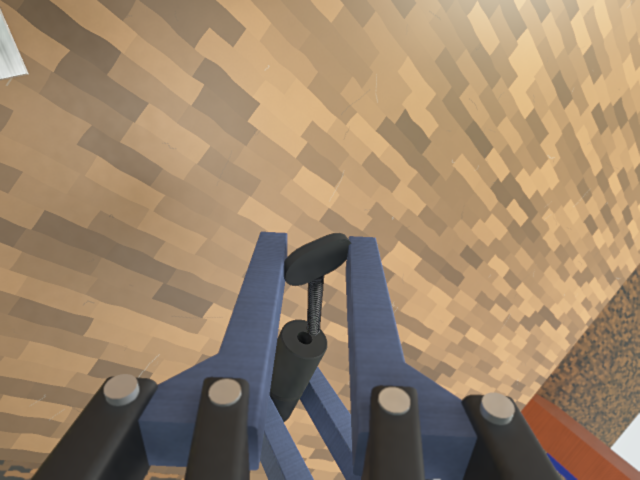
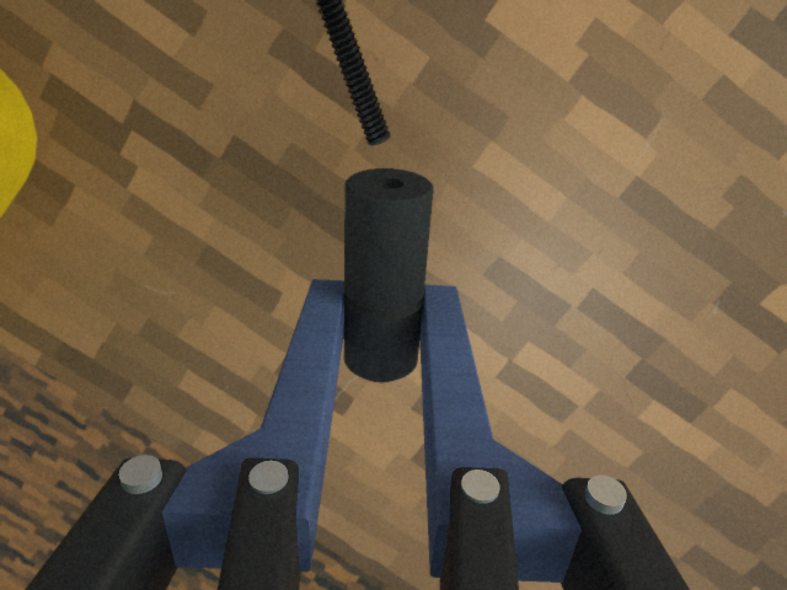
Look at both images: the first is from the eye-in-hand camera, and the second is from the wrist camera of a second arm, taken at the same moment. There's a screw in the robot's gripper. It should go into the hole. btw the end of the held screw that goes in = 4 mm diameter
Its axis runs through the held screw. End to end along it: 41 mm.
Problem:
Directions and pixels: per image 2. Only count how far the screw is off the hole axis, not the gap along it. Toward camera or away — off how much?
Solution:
3.0 mm toward the camera.

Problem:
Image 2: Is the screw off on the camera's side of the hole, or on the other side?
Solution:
the camera's side
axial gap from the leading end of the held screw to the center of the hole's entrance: 8.3 mm
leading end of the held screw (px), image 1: [313, 329]

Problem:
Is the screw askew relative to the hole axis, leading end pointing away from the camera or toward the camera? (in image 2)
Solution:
away

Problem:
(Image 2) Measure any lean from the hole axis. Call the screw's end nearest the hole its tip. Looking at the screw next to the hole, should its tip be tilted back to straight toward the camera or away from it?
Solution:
Its tip should be tilted back toward the camera.
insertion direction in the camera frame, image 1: [-0.33, 0.74, 0.58]
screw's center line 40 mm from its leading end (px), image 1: [317, 244]
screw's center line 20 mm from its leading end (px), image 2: [331, 7]
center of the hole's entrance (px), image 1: [304, 338]
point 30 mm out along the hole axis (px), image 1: [339, 267]
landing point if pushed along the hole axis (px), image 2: [377, 189]
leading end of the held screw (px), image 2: [379, 140]

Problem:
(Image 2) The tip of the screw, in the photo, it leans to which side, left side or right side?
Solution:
right

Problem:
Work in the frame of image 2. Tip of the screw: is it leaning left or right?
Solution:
Right.
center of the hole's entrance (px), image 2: [389, 183]
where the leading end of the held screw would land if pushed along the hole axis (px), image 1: [304, 347]
